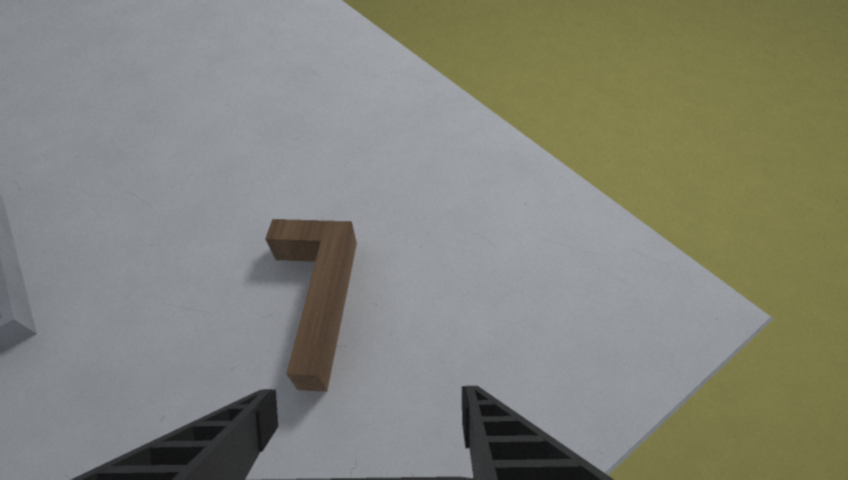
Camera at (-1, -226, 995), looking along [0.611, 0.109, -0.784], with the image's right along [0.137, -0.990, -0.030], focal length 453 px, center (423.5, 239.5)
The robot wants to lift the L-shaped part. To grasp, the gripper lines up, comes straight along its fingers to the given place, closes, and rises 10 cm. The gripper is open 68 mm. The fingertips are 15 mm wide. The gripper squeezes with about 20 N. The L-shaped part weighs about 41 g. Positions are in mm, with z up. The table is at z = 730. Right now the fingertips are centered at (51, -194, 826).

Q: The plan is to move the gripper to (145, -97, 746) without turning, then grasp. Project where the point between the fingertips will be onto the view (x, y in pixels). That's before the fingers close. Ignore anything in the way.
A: (270, 283)

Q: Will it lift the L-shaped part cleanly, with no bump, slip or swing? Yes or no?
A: No
